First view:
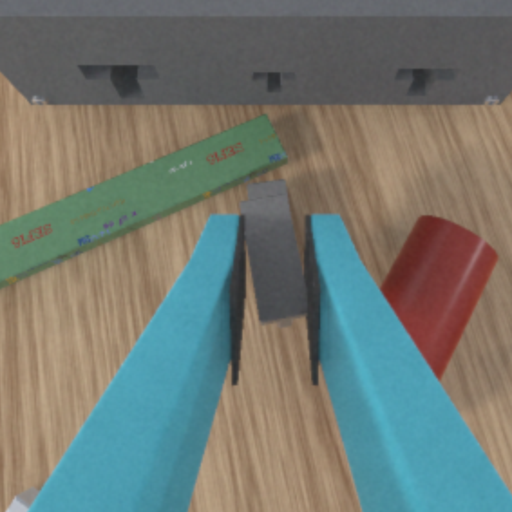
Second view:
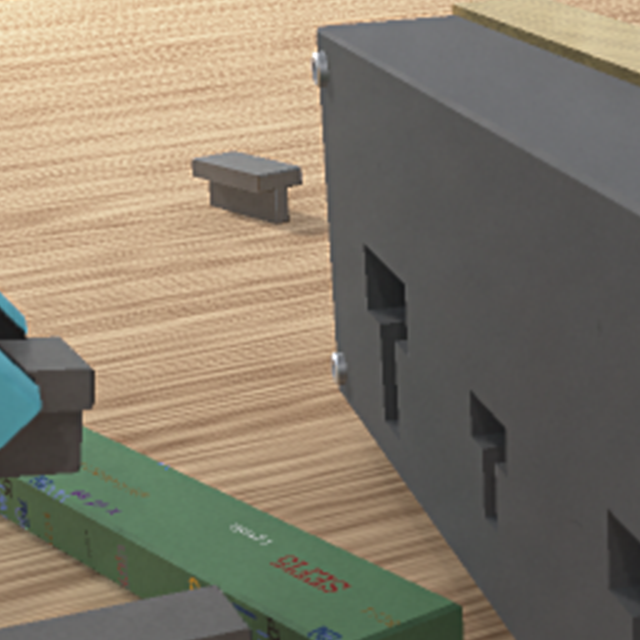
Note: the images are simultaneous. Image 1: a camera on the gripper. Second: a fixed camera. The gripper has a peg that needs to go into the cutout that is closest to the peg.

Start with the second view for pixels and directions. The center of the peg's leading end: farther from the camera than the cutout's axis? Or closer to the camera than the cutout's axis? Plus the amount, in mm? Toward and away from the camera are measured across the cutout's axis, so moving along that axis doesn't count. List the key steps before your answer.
The second view: tip at [78, 409], cutout at [489, 467]
The first view: tip at [263, 205], cutout at [274, 82]
Let g be the gap along the axis, d the offset away from the second view's camera, and s the offset downward in the second view
s ≈ -11.7 mm
In the second view it looks 41.9 mm out along the axis: 0.97 g + 0.25 d + 0.01 s = 41.9
In the first view it looks -3.0 mm across the axis (right is positive): -0.94 d + 0.34 s = -3.0
Solving: g = 43.6 mm, d = -1.0 mm
Answer: 1.0 mm closer
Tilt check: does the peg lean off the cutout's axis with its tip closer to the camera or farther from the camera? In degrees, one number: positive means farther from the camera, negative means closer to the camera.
13
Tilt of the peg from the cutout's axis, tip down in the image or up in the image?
down
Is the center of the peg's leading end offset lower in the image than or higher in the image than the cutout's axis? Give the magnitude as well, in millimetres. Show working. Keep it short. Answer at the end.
Tip at [78, 409], cutout at [489, 467]
Gap along the axis ≈ 43.7 mm
Pushed straight in, it lands at [478, 361]
Its miss has a component of 106.6 px up in the image
Scale that way ≈ 9.08 px/mm
Offset = 106.6 / 9.08 = 11.7 mm
Answer: 11.7 mm higher
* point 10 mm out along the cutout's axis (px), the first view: [274, 110]
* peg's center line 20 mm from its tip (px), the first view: [276, 276]
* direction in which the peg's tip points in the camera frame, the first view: [-0.19, -0.85, 0.49]
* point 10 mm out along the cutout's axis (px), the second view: [401, 478]
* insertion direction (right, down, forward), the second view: [0.97, -0.13, 0.19]
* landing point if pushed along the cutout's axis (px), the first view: [264, 65]
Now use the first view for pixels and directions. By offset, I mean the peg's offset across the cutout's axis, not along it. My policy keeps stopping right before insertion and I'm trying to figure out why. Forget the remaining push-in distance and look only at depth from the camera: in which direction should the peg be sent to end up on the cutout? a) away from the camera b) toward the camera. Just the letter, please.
a
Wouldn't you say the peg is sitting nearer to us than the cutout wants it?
Yes
